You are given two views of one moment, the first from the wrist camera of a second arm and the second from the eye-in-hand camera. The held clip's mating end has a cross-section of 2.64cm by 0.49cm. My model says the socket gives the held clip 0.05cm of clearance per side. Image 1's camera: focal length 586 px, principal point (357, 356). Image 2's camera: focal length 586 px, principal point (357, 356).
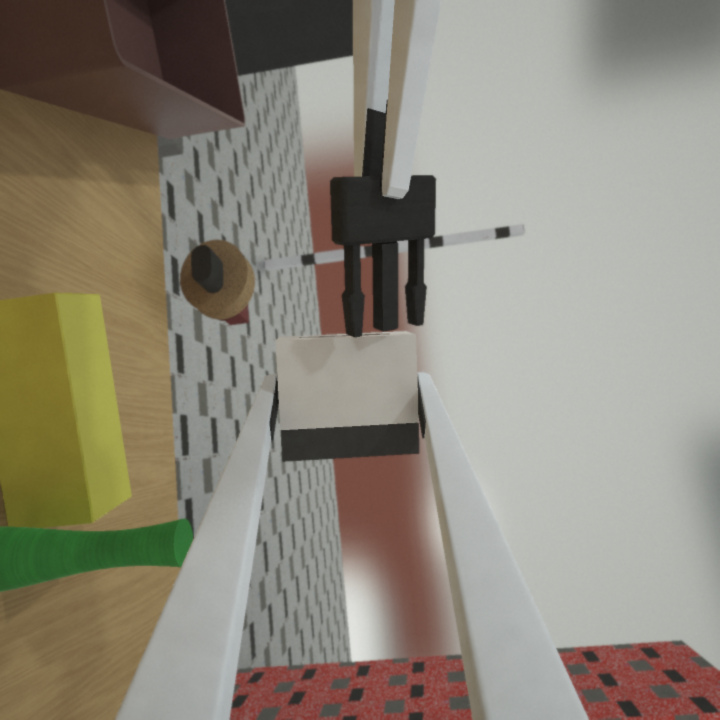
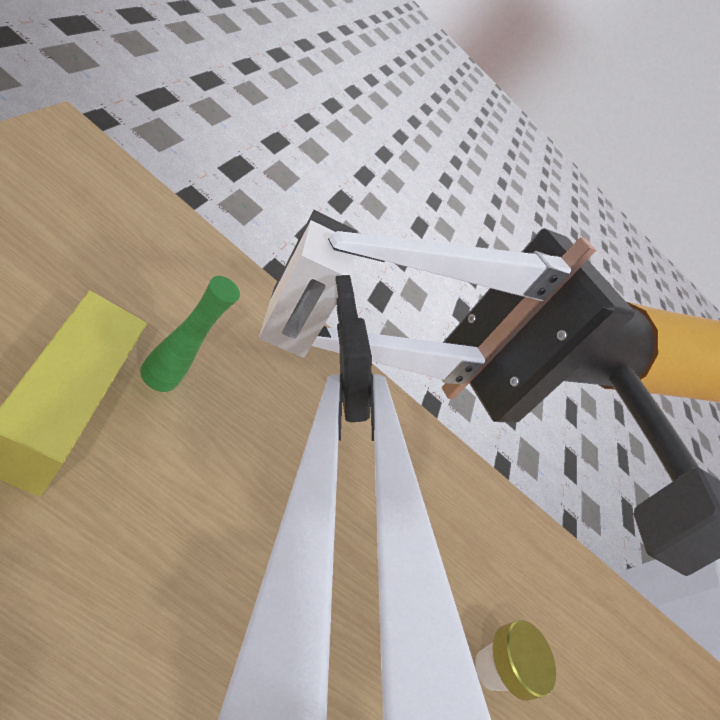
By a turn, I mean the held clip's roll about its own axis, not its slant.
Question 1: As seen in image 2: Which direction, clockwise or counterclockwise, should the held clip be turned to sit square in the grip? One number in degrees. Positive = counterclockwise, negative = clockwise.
0.0

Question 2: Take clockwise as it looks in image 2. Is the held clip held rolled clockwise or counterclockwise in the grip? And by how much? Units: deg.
0.0 deg

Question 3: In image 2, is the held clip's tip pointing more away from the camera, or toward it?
away
